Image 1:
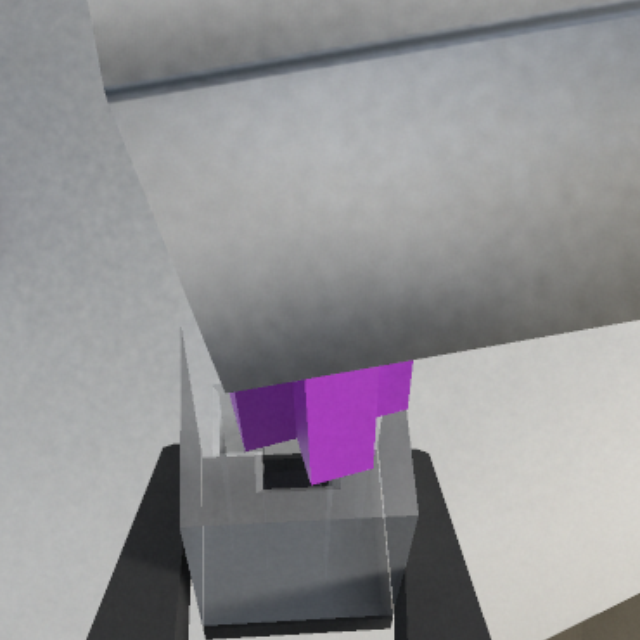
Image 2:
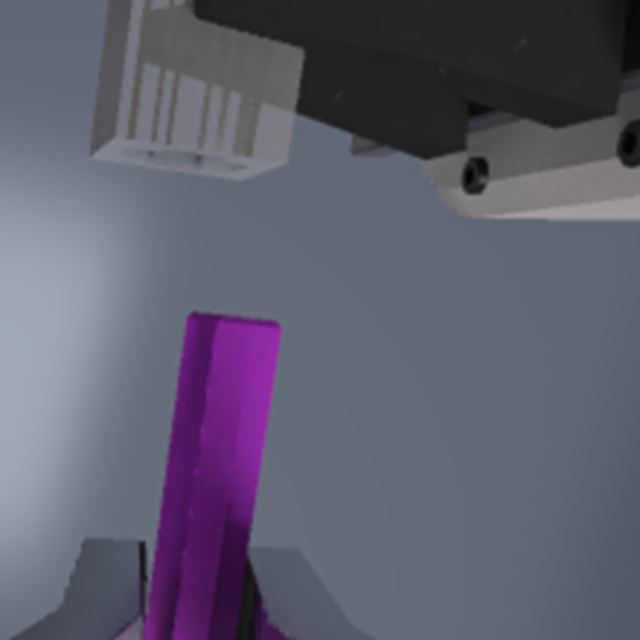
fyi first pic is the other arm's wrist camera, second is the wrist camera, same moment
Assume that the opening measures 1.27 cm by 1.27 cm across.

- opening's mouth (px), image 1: (294, 416)
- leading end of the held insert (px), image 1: (319, 408)
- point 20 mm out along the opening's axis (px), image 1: (294, 277)
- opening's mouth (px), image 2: (182, 160)
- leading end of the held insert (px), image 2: (234, 316)
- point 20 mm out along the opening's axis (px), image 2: (158, 336)
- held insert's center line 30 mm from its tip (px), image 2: (198, 562)
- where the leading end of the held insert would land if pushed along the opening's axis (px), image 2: (256, 169)
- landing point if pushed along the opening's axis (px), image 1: (314, 508)
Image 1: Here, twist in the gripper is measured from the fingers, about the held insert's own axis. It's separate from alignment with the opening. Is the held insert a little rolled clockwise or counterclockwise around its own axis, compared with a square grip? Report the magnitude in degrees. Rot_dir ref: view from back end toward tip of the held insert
counterclockwise, 3°
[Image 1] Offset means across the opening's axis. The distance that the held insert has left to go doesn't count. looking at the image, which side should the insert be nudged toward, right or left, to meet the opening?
left
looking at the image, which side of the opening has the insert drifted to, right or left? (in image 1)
right
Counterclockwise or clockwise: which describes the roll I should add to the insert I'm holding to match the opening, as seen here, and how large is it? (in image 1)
Clockwise, 12°.
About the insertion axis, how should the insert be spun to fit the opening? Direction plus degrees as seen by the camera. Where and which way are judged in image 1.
CW 12°
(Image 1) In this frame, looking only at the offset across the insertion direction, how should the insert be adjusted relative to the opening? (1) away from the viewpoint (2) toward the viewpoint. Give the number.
1
